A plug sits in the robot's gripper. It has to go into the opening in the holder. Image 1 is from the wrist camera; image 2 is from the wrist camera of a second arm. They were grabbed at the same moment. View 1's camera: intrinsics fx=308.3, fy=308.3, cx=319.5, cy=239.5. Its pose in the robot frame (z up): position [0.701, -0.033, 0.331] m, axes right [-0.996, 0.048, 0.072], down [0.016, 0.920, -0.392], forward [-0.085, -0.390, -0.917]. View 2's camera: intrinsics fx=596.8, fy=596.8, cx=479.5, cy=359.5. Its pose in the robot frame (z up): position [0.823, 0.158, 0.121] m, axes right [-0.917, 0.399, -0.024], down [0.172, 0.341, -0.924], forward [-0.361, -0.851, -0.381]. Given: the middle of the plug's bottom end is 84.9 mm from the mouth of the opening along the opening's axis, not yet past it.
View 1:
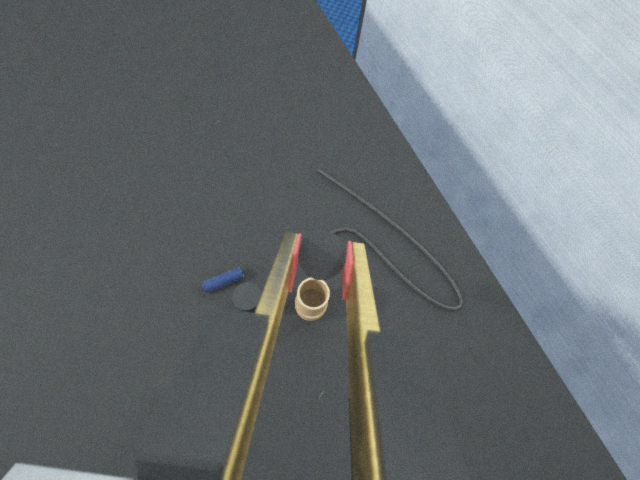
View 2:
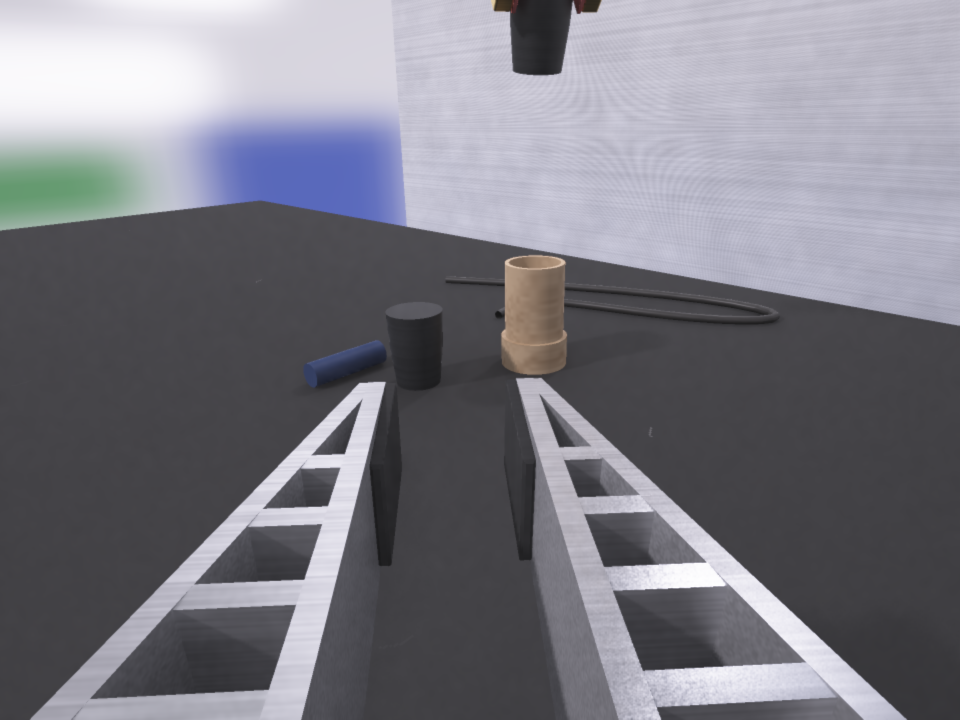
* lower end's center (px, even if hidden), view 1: [320, 262]
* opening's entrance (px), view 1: [313, 293]
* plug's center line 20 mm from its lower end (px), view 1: [321, 258]
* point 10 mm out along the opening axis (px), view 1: [314, 290]
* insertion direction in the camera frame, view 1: [-0.07, 0.39, 0.92]
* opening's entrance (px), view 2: [534, 262]
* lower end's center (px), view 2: [537, 71]
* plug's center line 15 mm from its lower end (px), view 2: [539, 32]
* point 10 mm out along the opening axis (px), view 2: [535, 241]
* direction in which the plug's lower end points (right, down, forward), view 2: [-0.01, 0.83, 0.56]
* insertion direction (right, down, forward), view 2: [0.02, 0.92, 0.38]
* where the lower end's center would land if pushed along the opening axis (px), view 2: [534, 262]
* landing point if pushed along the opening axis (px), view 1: [313, 292]
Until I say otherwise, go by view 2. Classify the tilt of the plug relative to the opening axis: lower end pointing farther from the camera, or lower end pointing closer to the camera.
farther
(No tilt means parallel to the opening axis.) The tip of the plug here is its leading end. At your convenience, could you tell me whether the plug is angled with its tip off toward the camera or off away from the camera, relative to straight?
Away
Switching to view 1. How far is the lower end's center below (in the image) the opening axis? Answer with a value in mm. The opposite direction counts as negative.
-0.1
